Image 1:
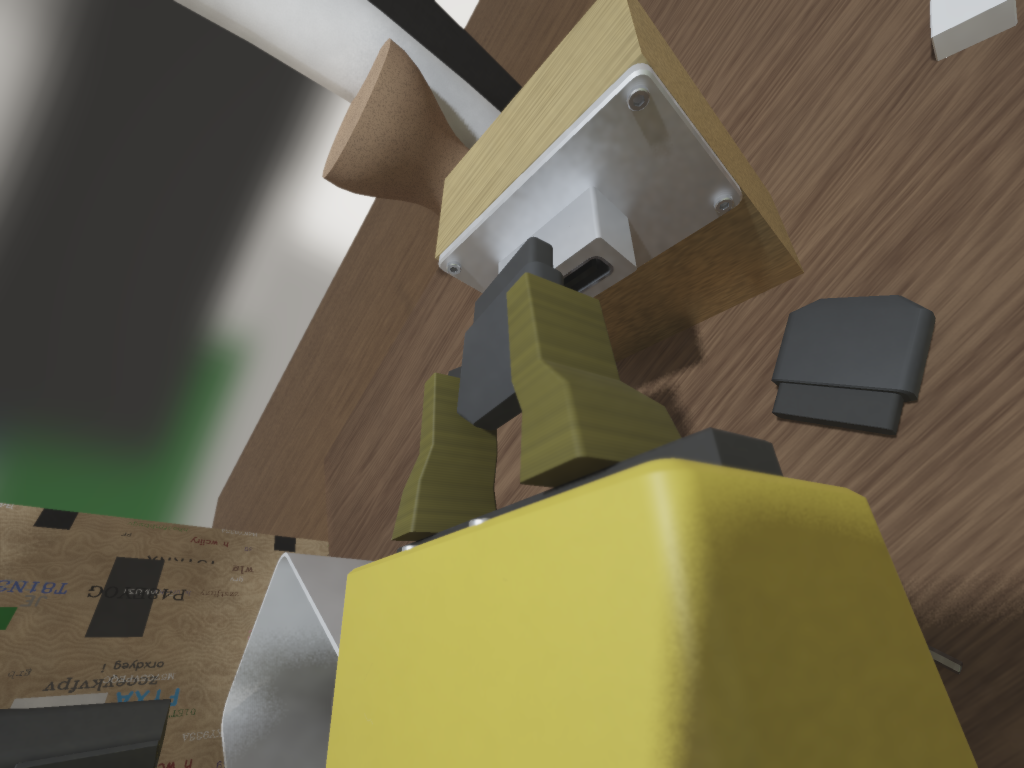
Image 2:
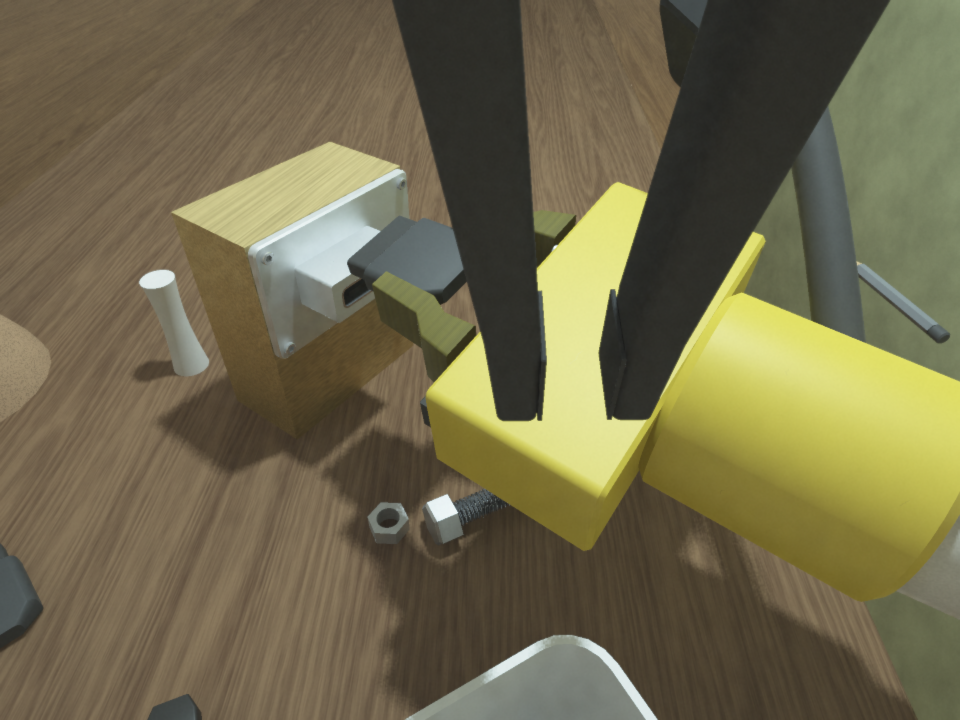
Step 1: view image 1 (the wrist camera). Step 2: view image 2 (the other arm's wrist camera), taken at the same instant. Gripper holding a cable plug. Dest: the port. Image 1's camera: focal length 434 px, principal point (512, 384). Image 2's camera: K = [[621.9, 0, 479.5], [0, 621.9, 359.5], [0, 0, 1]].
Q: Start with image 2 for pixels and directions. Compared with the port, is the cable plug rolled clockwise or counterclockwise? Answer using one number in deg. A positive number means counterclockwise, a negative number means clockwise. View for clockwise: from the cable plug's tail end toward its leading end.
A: +10
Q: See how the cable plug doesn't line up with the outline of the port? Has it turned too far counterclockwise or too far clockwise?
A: counterclockwise
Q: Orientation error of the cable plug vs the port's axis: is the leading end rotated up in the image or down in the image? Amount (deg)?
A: down, 1 degree
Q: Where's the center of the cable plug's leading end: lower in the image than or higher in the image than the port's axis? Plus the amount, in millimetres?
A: higher, 15.1 mm
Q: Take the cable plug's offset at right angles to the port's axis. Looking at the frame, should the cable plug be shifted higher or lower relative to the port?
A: Lower
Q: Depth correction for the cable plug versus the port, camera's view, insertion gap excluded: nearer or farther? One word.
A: farther
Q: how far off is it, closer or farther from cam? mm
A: closer, 16.0 mm
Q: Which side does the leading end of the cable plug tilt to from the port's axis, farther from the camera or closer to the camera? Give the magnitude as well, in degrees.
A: farther, 1 degree
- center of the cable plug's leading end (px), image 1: (510, 277)
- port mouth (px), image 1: (562, 291)
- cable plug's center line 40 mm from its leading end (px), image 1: (505, 394)
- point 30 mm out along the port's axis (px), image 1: (567, 368)
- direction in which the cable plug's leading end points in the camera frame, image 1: [0.03, -0.87, 0.50]
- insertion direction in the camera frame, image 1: [0.01, -0.87, 0.49]
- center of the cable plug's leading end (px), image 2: (376, 244)
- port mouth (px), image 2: (372, 280)
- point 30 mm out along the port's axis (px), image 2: (424, 304)
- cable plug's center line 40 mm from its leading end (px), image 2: (451, 274)
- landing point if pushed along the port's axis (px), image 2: (364, 239)
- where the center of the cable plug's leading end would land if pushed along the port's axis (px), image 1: (511, 261)
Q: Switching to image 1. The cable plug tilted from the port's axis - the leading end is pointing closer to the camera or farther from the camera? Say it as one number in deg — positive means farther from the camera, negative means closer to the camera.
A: +1
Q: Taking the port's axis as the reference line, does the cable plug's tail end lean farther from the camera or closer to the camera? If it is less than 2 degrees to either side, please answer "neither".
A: neither
